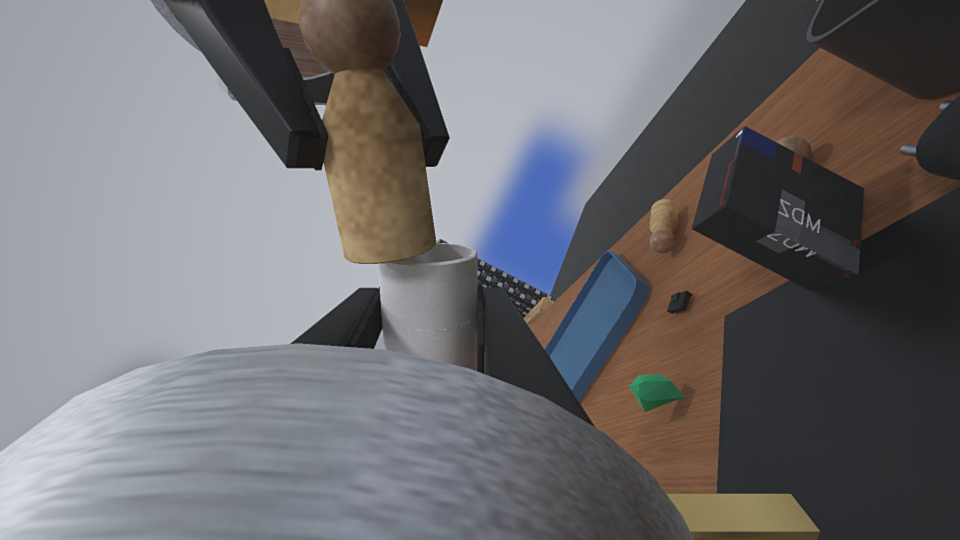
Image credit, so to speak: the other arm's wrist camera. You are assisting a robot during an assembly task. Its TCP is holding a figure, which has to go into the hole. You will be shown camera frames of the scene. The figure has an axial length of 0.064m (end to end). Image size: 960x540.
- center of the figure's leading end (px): [391, 250]
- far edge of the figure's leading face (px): [392, 239]
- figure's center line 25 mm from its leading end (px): [374, 153]
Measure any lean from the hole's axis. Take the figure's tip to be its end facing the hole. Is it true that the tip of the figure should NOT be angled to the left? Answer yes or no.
no
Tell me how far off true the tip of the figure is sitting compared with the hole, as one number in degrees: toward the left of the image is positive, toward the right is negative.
-7°
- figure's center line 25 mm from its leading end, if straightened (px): [386, 153]
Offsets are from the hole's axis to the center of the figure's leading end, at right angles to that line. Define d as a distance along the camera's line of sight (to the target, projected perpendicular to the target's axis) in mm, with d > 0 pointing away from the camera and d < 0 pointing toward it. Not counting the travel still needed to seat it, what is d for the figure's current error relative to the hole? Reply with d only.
-7
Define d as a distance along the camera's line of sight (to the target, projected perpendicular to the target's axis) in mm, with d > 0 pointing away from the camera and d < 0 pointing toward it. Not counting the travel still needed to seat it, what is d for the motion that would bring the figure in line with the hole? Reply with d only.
7
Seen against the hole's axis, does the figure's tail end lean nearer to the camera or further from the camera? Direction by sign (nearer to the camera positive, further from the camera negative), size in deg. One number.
3
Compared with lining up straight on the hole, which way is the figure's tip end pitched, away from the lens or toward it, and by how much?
Away from the lens, 3°
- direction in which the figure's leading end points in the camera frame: [0.10, 0.94, 0.33]
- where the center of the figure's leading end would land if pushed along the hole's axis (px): [392, 259]
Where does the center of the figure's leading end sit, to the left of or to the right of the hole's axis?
left
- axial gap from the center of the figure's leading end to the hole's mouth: 0.003 m
